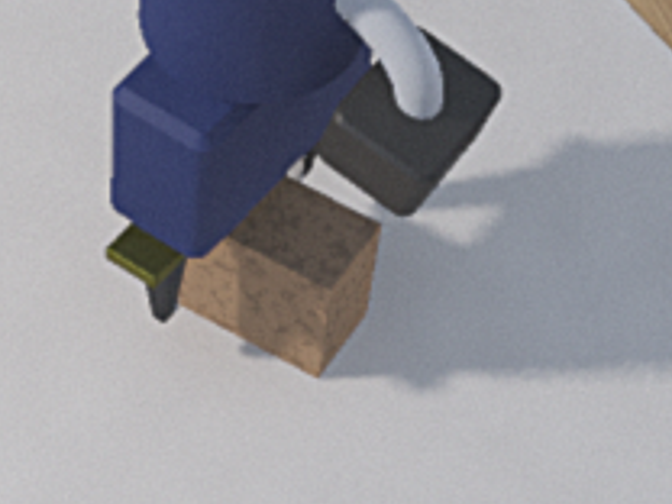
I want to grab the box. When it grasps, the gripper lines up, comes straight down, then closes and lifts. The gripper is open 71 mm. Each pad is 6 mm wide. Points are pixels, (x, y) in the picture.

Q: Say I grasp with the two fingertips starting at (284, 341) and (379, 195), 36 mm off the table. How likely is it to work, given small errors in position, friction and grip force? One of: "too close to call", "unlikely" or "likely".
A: likely
